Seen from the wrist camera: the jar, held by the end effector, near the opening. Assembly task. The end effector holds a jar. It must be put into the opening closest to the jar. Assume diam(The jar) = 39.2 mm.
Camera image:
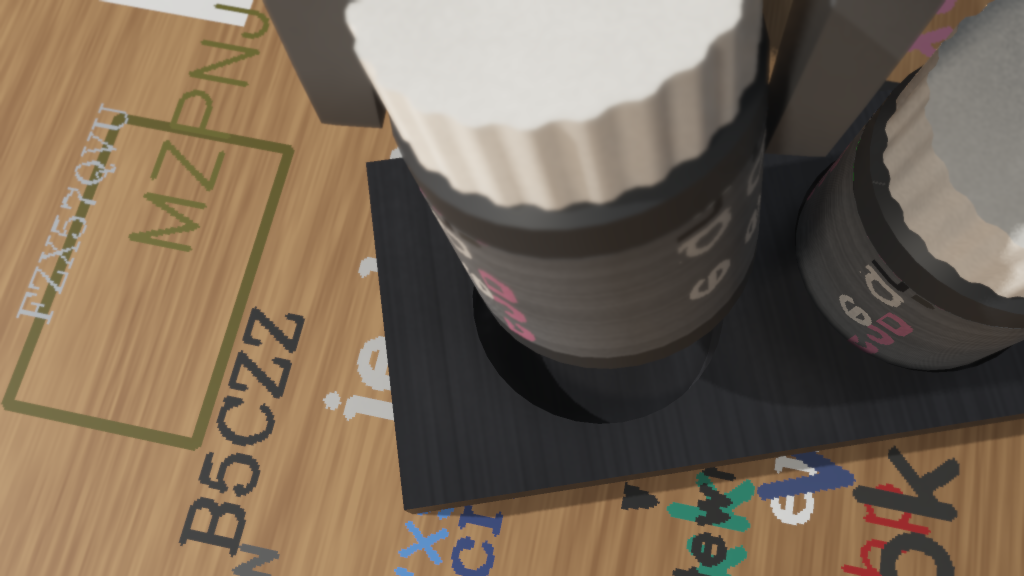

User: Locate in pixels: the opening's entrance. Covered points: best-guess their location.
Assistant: (598, 298)
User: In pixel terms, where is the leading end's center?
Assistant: (611, 243)
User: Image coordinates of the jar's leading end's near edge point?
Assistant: (573, 355)
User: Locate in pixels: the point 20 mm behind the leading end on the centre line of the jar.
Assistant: (592, 161)
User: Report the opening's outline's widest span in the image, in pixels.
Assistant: 252 px
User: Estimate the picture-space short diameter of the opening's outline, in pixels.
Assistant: 237 px
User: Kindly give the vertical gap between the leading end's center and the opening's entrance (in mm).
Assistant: 20.9 mm
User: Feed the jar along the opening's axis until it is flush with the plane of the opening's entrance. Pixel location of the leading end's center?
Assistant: (598, 288)
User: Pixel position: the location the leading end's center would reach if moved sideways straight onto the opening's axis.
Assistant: (612, 254)
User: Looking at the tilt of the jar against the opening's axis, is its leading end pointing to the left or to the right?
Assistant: right
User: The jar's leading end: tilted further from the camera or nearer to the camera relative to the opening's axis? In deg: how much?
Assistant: nearer, 4.9 degrees
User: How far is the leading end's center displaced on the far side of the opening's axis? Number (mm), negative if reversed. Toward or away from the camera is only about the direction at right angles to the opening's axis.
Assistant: +1.6
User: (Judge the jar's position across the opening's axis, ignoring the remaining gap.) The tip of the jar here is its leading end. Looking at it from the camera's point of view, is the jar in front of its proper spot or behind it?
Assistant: behind
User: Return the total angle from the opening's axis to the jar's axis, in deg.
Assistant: 15.4 degrees
